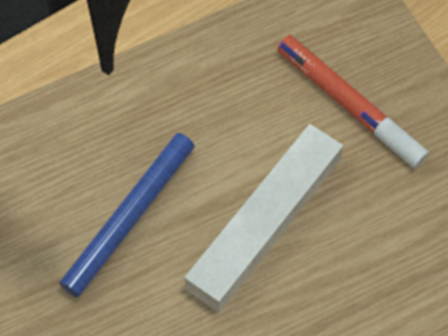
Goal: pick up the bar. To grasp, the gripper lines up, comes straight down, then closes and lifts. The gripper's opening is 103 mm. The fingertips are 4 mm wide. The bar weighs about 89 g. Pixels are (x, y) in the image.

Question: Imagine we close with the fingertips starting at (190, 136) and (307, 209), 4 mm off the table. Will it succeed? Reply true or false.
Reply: true
